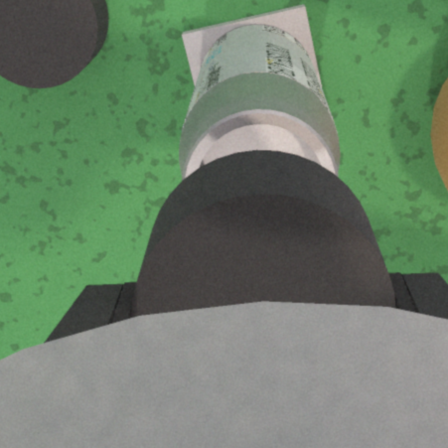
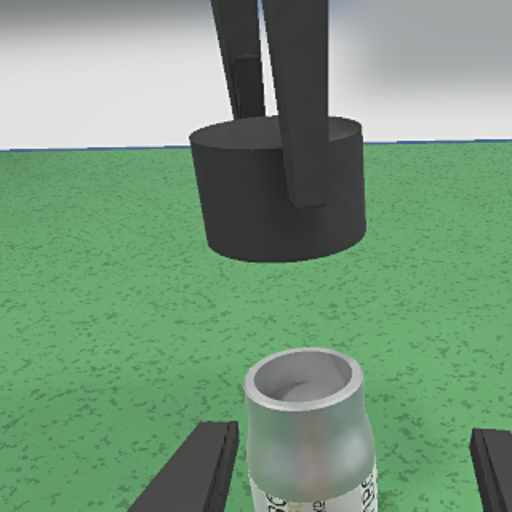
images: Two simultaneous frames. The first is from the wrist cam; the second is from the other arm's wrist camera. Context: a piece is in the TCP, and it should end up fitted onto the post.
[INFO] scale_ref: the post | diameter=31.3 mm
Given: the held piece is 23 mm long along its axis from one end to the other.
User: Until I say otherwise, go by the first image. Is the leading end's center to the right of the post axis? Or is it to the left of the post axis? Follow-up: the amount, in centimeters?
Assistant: 0.0 cm

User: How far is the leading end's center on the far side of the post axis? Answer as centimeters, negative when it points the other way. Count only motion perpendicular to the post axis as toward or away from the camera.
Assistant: 0.0
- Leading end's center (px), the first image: [262, 258]
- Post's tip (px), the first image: [260, 187]
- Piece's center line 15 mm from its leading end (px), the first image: [263, 297]
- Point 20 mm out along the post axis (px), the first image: [261, 221]
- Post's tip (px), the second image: [303, 375]
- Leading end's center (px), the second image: [287, 234]
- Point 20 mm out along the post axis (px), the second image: [295, 305]
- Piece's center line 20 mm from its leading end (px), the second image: [277, 143]
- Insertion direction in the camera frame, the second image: [0.04, 0.85, 0.53]
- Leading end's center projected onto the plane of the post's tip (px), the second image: [302, 375]
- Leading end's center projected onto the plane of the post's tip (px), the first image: [260, 188]
